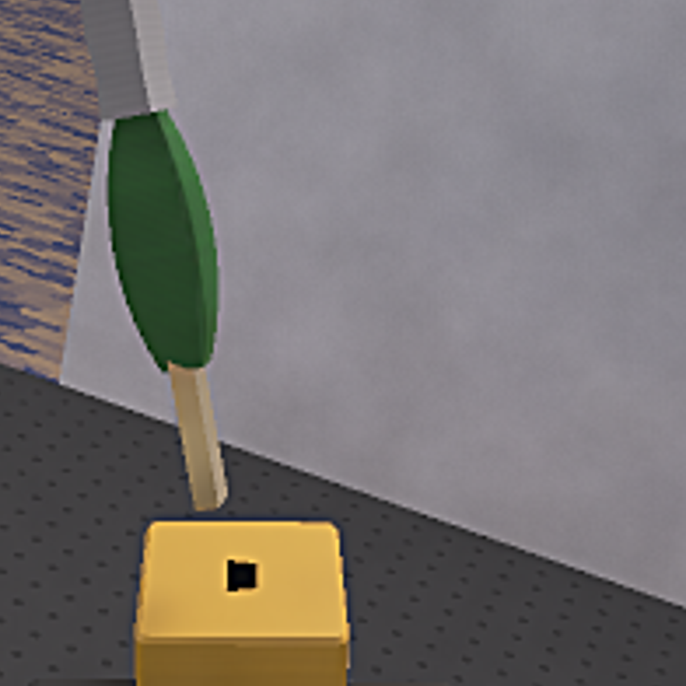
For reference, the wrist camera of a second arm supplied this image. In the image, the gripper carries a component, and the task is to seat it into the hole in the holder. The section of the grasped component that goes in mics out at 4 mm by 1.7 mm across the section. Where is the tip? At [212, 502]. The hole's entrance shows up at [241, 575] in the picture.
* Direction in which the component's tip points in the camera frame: [0.18, 0.95, 0.26]
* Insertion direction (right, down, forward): [0.00, 0.88, 0.47]

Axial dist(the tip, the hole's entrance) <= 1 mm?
No
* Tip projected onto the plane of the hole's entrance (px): [212, 572]
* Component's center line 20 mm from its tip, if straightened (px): [211, 238]

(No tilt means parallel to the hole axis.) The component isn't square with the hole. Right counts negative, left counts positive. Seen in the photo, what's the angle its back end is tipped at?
10°

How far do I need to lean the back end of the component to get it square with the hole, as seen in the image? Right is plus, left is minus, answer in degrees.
10°

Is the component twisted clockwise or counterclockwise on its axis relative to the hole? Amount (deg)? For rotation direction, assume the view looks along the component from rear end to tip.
Can't tell exactly from this view: somewhere between 31 degrees clockwise and 1 degree clockwise. A closer look or another angle would help.

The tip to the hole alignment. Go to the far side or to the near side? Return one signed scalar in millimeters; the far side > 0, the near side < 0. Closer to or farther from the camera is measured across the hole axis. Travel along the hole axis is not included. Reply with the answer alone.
-0.5

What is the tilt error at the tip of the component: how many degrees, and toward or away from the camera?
13° toward the camera

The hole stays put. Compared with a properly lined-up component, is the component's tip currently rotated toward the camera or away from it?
The tip is rotated 13° toward the camera.
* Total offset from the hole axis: 2.2 mm
